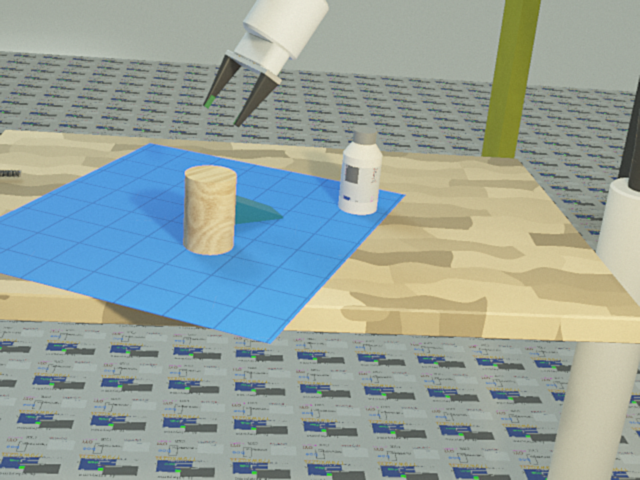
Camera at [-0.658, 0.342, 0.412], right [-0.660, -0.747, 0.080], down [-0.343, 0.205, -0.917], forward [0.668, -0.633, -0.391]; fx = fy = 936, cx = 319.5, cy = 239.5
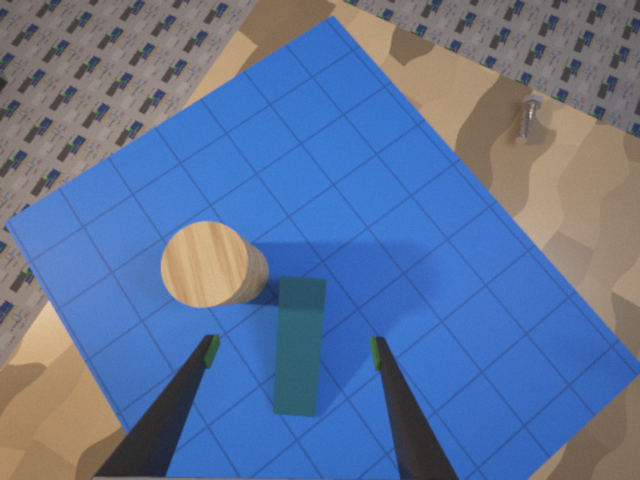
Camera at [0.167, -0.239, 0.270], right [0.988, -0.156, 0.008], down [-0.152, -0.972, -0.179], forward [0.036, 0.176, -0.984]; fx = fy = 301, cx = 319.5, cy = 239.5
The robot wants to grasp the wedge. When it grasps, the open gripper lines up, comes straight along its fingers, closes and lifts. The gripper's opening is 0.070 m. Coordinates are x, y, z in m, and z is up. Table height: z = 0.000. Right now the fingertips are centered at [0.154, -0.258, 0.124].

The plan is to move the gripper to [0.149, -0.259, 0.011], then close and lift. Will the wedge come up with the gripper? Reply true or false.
true

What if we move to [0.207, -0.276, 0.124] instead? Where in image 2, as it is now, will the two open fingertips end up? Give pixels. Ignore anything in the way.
[339, 360] and [491, 362]

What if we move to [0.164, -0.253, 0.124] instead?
[241, 322] and [390, 324]
